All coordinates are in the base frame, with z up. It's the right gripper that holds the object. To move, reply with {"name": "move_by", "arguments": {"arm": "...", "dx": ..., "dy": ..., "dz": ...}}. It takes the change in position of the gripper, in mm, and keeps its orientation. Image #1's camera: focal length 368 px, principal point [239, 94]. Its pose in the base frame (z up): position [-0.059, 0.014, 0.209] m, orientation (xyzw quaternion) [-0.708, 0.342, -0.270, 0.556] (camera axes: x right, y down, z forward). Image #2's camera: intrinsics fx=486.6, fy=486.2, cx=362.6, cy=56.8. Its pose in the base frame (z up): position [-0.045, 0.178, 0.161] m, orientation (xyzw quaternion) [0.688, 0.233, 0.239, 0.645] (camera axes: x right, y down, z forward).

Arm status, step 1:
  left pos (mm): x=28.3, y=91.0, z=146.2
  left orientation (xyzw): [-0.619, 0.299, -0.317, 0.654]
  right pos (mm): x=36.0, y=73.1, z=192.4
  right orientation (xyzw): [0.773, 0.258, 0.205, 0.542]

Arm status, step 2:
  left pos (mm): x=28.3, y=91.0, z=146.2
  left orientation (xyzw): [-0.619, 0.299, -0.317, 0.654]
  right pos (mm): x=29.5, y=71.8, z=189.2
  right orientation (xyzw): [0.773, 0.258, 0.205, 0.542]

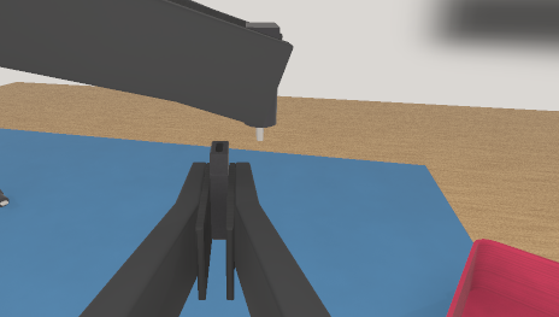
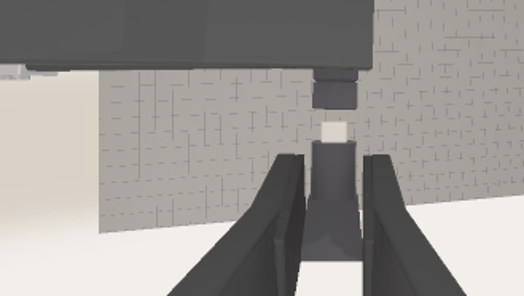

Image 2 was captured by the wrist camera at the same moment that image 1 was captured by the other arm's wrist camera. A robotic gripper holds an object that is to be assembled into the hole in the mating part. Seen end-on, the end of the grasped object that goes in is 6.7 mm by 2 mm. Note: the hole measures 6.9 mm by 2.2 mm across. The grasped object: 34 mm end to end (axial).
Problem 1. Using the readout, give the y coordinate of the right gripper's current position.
71.8

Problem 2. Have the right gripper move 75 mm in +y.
{"name": "move_by", "arguments": {"arm": "right", "dx": 0.0, "dy": 75.0, "dz": 0.0}}
